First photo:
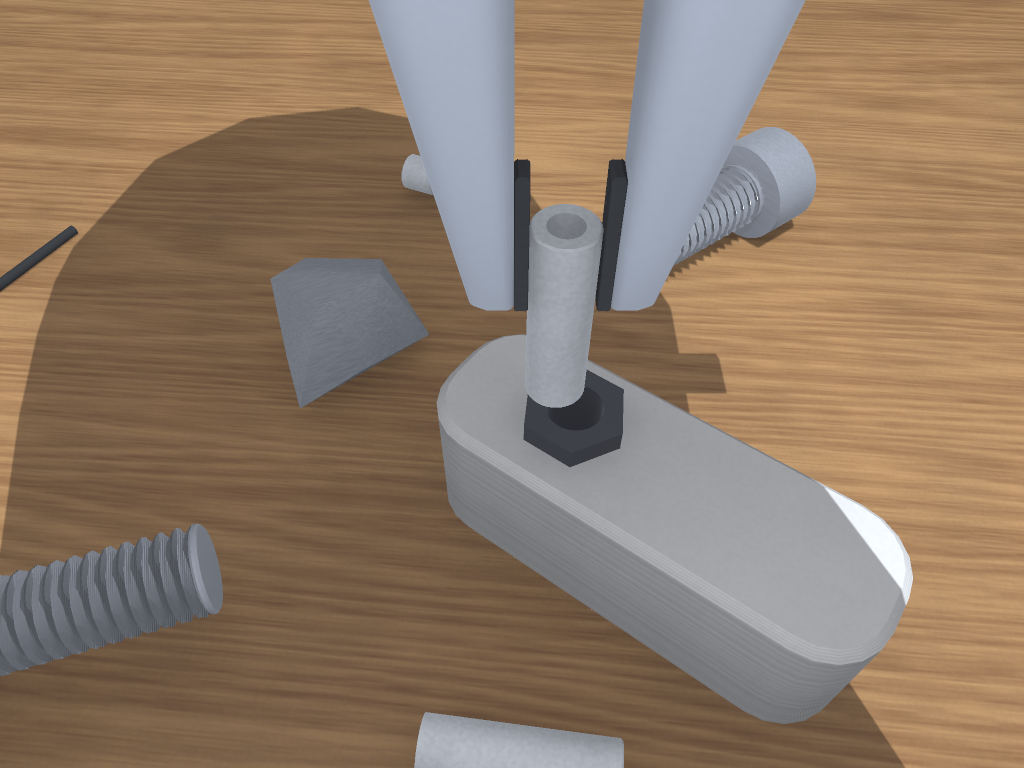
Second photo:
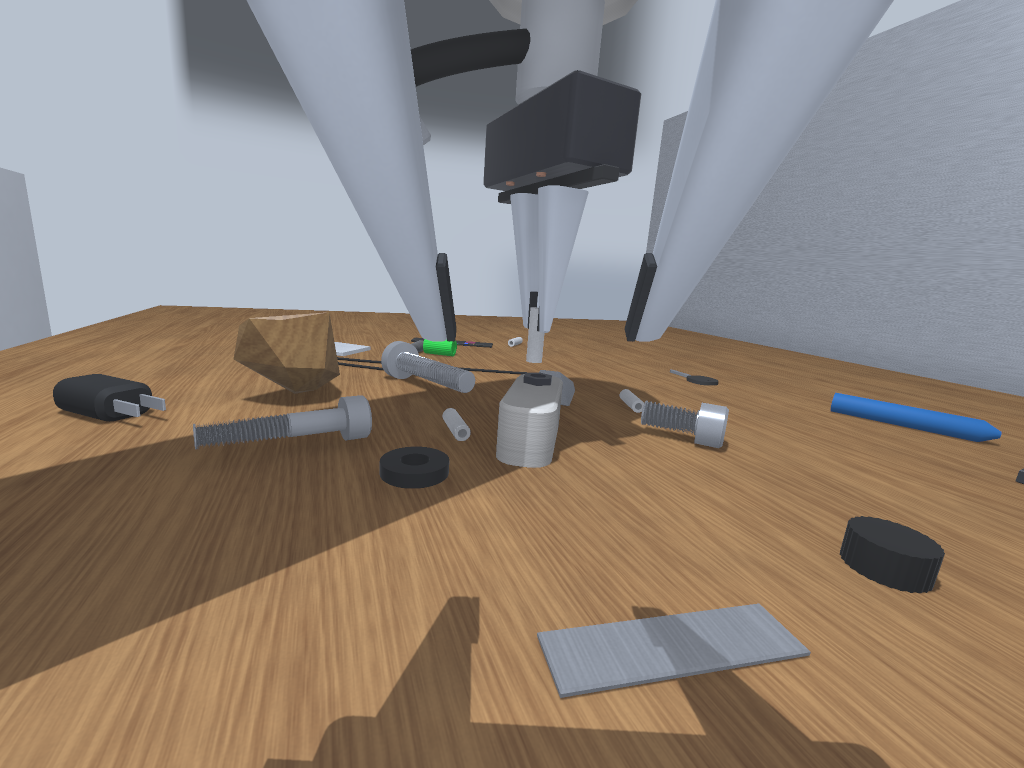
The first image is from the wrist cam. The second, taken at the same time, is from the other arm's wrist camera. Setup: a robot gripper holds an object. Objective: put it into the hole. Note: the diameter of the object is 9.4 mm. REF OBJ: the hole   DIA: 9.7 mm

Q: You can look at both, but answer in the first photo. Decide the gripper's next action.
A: Move the object 3.5 mm right and 1.9 mm to the far side. Then slide it straight in.
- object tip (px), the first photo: [554, 384]
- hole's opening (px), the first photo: [574, 406]
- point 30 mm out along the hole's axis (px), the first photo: [588, 273]
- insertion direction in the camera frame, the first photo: [0.00, 0.63, 0.78]
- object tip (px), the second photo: [534, 361]
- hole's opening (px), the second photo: [538, 375]
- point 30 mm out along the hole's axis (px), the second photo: [542, 325]
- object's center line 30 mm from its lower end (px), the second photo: [538, 310]
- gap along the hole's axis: 7.9 mm
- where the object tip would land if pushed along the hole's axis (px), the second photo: [532, 374]
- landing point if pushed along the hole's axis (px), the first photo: [552, 414]
